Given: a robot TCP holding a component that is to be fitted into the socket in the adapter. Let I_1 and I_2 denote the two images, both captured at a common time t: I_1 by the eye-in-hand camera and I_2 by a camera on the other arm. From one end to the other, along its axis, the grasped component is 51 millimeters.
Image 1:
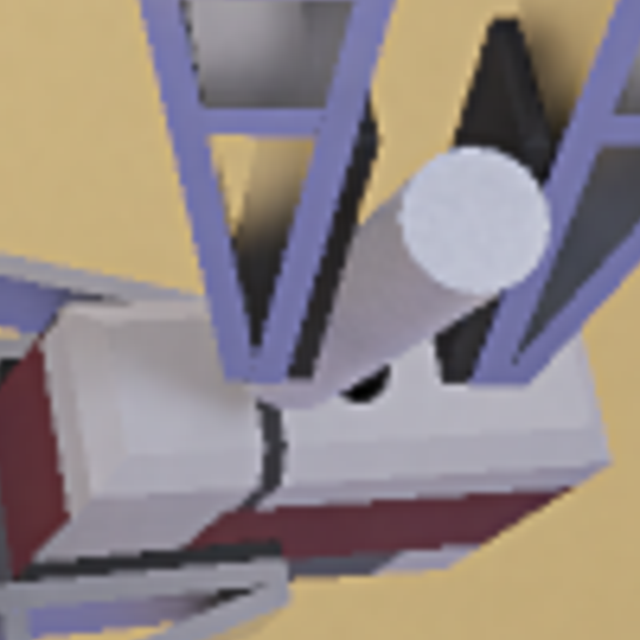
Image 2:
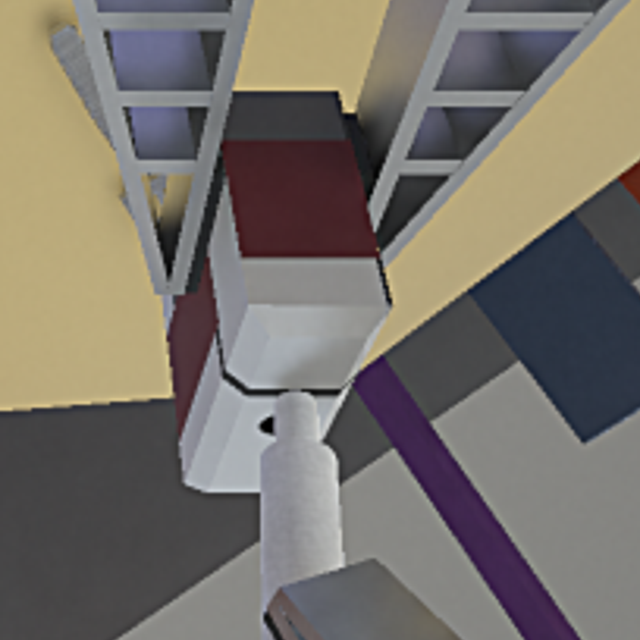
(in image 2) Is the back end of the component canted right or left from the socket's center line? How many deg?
6° left
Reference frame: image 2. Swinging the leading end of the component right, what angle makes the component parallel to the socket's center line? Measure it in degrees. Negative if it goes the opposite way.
-6
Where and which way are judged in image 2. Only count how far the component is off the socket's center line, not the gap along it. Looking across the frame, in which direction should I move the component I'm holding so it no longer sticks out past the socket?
To the left.
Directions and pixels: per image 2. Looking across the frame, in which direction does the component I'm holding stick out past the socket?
To the right.
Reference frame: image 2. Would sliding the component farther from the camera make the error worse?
No
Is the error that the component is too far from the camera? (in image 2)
No
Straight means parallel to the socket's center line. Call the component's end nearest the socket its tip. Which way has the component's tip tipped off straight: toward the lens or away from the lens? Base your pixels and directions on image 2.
Away from the lens, by 12°.
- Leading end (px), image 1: (270, 373)
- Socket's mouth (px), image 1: (355, 368)
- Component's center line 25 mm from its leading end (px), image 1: (354, 311)
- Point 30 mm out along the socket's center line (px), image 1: (536, 208)
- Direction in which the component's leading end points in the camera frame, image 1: [-0.01, 0.17, 0.99]
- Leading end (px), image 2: (295, 403)
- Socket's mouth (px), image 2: (282, 424)
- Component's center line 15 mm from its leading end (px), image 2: (300, 516)
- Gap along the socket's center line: 1.4 mm
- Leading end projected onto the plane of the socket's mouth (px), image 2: (293, 392)
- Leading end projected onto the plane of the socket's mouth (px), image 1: (264, 379)
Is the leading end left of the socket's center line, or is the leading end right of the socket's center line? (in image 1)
Left
